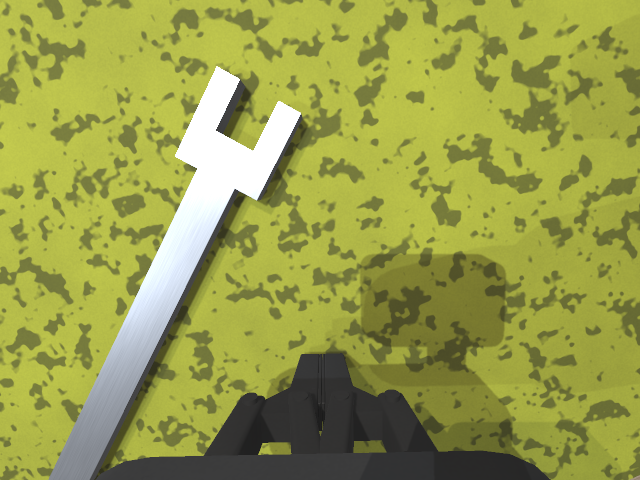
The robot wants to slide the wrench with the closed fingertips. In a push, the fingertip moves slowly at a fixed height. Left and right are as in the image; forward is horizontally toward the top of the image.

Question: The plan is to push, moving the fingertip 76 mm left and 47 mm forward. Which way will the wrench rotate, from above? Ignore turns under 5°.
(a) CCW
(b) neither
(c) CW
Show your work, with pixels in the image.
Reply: The push goes from (322, 364) to (120, 245).
In the image, it goes mostly left.
The center of mass is at (166, 287).
The push's line passes above the center of mass.
Pushing left, above the center of mass, turns it counterclockwise.
Answer: a
